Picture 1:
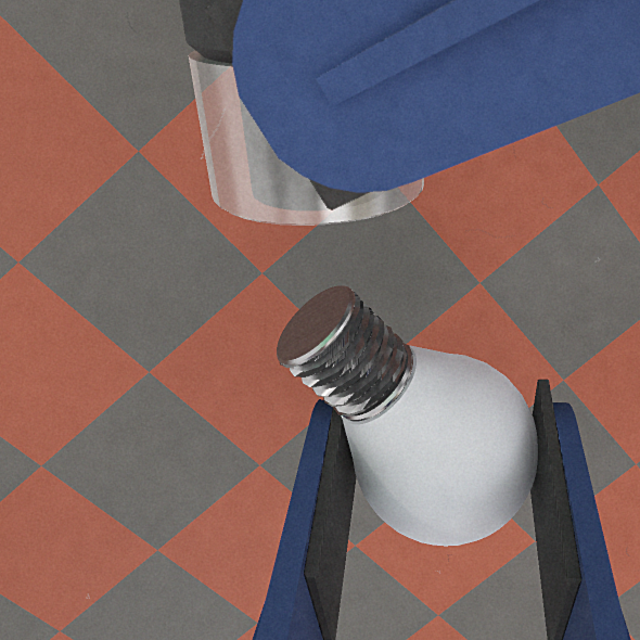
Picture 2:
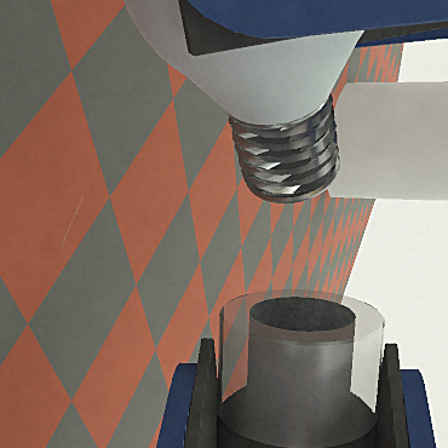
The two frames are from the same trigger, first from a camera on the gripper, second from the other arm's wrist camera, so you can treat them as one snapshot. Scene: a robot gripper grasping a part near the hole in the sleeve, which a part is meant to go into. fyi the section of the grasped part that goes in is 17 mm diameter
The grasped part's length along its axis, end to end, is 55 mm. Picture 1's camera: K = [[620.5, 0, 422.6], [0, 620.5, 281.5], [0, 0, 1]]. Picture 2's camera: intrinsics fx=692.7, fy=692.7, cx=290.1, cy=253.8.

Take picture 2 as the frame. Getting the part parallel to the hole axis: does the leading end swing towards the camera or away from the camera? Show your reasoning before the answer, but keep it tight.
If it were straight, the part would be seen about 83° from end-on
It's seen about 48° from end-on
Its rear end leans 83 - 48 = 35° towards the camera, so its leading end points away from the camera
=> towards

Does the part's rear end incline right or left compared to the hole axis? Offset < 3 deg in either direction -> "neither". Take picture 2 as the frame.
left

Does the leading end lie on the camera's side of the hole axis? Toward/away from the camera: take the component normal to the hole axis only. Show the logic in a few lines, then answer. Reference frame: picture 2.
Picture 2: leading end at (291, 171), hole at (302, 312)
Picture 1: leading end at (312, 321), hole at (320, 187)
Let g be the gap along the axis, d the offset away from picture 2's camera, and s the offset to the right in picture 2
s ≈ -3.0 mm
In picture 2 it looks 24.0 mm out along the axis: 0.95 g + 0.32 d = 24.0
In picture 1 it looks -3.0 mm across the axis (right is positive): -0.97 d - 0.25 s = -3.0
Solving: g = 24.0 mm, d = 3.9 mm
=> no
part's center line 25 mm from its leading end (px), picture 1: (404, 408)
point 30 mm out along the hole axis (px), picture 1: (335, 364)
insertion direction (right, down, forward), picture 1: [0.00, -0.89, -0.46]
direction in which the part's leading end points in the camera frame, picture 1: [-0.58, -0.66, -0.48]
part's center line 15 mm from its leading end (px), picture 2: (278, 100)
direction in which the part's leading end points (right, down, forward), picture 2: [0.14, 0.65, 0.74]
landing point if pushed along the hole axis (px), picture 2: (285, 305)
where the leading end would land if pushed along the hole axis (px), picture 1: (298, 179)
